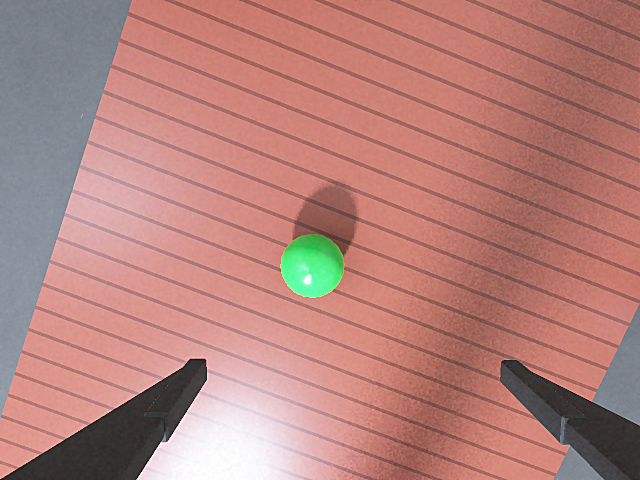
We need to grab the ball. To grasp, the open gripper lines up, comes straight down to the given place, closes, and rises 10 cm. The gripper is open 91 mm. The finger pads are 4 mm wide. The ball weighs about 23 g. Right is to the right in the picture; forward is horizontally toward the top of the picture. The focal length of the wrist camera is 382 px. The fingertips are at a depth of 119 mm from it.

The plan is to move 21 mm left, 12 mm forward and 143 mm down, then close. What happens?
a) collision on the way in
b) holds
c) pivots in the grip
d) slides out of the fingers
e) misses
b

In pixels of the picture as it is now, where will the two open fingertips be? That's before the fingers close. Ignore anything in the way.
(238, 258) and (371, 259)

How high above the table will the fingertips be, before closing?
14 mm

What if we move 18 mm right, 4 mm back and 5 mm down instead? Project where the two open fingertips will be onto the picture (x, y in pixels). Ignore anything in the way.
(268, 374) and (548, 375)

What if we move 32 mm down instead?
(231, 333) and (462, 334)
